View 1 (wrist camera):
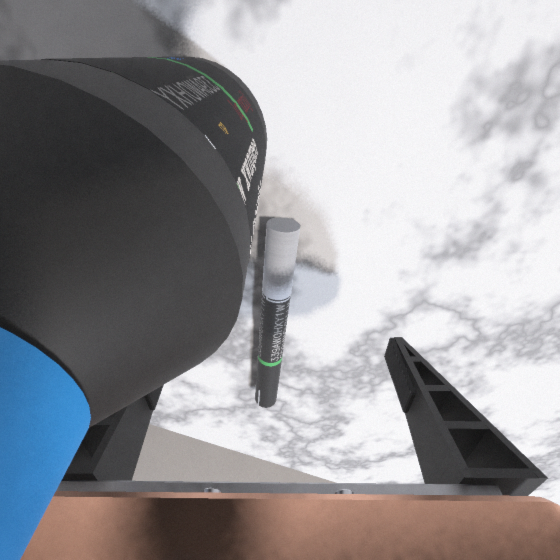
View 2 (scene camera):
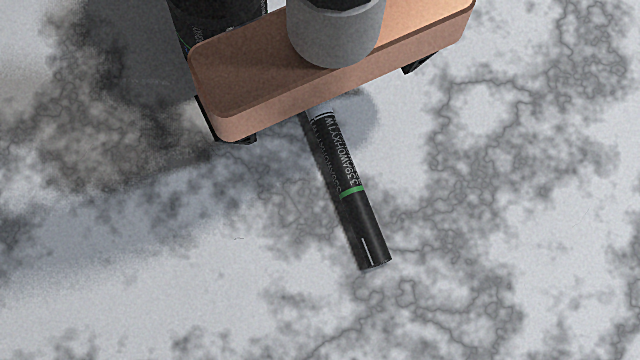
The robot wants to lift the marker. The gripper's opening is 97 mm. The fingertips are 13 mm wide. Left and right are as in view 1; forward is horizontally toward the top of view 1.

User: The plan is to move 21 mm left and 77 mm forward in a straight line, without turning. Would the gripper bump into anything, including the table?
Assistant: Yes.
